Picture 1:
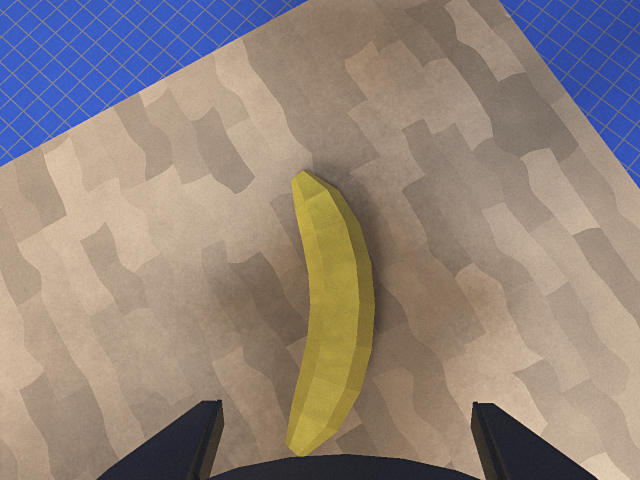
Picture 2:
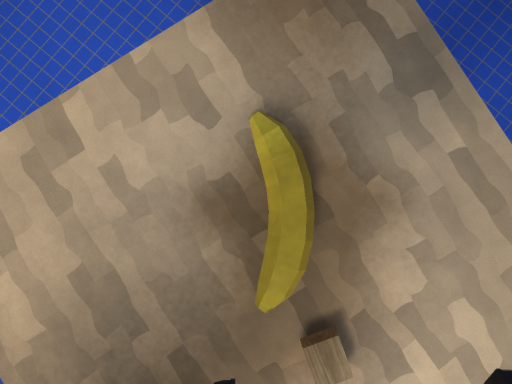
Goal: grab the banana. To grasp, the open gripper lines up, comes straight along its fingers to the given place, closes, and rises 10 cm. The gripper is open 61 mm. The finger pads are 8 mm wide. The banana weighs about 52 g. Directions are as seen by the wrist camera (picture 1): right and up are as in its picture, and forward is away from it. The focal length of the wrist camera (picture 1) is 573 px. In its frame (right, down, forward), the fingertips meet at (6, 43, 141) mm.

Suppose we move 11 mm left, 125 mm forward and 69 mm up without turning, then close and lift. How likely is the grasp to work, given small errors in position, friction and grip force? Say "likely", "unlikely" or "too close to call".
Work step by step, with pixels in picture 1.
Open fingertips: (245, 183) and (376, 182)
Their height above the table: 17 mm
Way in: clear.
The fingers overlap it by 6 mm from their tips.
They meet a corner or a slope.
That's too steep for friction to hold.
Answer: unlikely

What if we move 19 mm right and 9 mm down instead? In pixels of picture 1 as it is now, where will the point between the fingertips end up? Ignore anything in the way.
(423, 448)

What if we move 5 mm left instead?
(326, 412)

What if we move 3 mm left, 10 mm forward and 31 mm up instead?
(332, 284)
